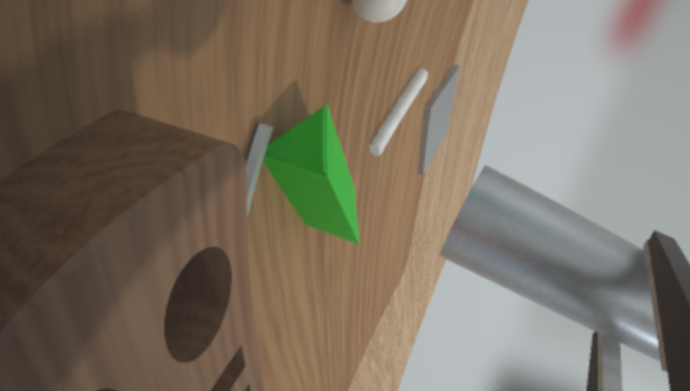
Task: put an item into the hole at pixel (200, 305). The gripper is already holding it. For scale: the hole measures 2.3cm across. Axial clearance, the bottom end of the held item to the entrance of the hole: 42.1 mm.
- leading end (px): (462, 210)
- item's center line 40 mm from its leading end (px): (615, 288)
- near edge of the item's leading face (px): (464, 200)
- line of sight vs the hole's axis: 58°
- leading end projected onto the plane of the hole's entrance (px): (299, 154)
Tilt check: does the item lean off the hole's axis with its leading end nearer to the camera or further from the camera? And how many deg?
nearer, 4°
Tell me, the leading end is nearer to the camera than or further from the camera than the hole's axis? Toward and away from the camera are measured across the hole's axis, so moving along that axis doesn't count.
further
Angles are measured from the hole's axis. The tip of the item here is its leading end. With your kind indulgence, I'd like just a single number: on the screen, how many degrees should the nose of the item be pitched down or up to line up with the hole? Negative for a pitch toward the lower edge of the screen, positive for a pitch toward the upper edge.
-6°
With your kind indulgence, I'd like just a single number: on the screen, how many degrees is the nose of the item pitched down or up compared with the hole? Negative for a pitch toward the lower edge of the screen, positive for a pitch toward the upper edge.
+6°
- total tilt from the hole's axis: 7°
